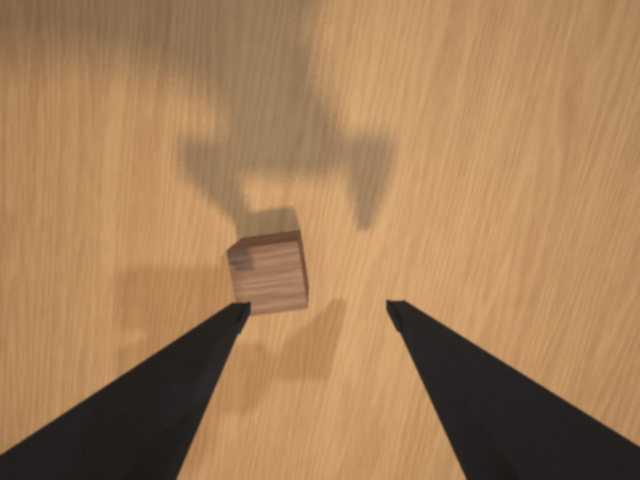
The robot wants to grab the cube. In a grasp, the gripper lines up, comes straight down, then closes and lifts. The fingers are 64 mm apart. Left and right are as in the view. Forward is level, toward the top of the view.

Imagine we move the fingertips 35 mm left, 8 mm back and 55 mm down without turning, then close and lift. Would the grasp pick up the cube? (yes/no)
yes

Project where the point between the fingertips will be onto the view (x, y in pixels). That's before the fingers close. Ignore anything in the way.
[262, 286]
